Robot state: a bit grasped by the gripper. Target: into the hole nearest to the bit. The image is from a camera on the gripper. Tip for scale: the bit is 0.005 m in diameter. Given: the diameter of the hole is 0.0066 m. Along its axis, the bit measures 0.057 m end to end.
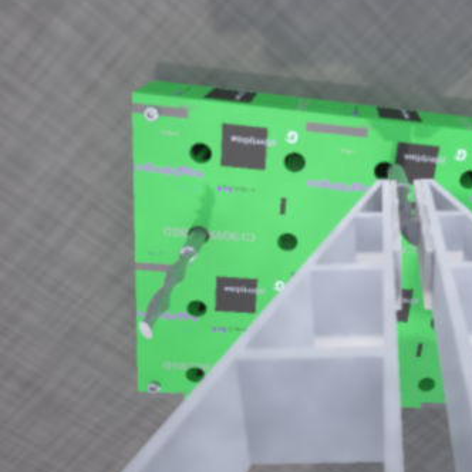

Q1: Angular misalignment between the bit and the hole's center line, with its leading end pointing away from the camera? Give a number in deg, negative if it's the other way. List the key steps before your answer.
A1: If it were straight, the bit would be seen about 23° from end-on
It's seen about 12° from end-on
Its back end leans 23 - 12 = 11° closer to the camera, so its leading end points farther from the camera
Answer: +11
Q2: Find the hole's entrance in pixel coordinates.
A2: (384, 171)
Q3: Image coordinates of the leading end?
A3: (395, 171)
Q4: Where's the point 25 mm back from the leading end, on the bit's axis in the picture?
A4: (401, 192)
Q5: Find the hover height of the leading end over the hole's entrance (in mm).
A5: 1.1
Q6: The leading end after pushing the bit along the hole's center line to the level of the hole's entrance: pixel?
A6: (395, 170)
